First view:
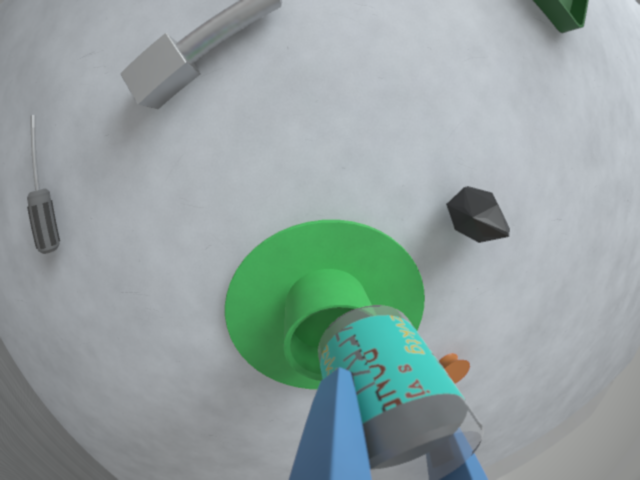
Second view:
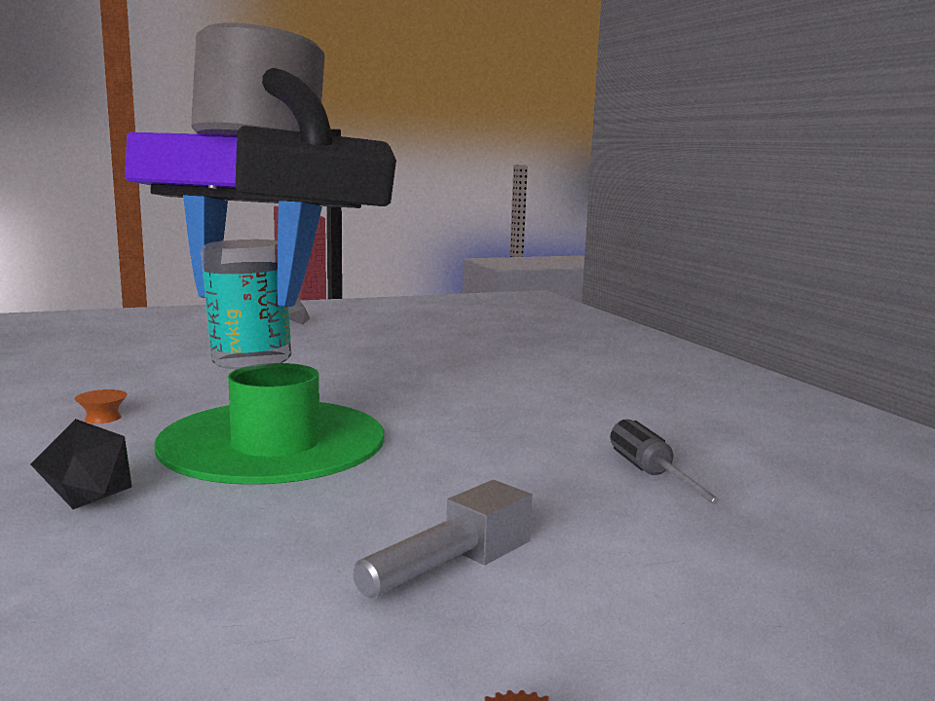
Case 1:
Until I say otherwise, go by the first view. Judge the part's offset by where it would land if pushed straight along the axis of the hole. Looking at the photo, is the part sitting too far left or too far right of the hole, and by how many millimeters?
Too far right, 15.0 mm

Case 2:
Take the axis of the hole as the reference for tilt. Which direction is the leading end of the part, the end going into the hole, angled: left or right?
left

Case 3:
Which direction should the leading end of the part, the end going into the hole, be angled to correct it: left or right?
right

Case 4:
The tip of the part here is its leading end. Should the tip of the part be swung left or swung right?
It should be swung right.

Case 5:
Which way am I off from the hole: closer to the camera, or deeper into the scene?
Closer to the camera.
